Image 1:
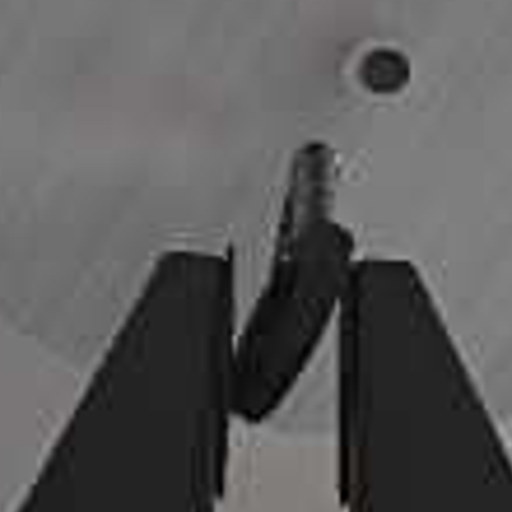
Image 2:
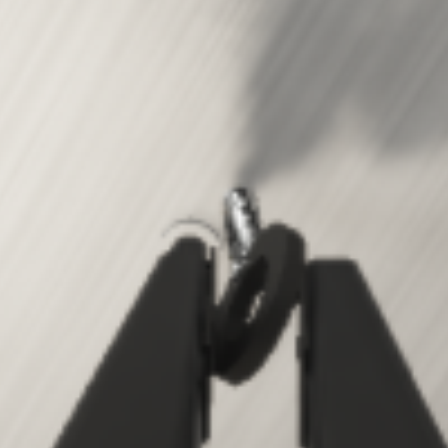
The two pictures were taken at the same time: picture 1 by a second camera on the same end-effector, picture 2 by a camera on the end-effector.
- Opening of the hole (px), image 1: (384, 71)
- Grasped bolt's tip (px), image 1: (316, 160)
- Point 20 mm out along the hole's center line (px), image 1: (391, 199)
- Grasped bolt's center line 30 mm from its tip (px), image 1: (275, 379)
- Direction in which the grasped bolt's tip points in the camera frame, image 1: [0.15, -0.37, 0.92]
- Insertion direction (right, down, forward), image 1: [0.06, -0.36, 0.93]
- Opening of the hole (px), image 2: (189, 252)
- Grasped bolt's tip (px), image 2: (239, 202)
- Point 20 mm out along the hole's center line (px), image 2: (179, 344)
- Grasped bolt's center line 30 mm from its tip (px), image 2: (263, 343)
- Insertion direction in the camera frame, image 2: [0.06, -0.26, 0.96]
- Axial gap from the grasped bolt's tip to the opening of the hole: 2.4 mm
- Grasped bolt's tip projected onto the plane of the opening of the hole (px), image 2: (239, 192)
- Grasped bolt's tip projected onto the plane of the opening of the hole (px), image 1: (316, 146)

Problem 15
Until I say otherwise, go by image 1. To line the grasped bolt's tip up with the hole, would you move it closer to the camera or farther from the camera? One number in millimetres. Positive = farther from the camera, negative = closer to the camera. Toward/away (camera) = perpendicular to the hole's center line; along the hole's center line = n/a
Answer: -7.1

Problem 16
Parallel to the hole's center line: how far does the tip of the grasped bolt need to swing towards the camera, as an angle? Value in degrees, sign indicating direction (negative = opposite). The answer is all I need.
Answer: -0.1

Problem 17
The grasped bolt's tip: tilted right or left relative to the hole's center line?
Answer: Right

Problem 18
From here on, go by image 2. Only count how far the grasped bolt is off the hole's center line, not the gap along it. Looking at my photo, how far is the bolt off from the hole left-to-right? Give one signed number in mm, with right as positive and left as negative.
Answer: +4.9 mm
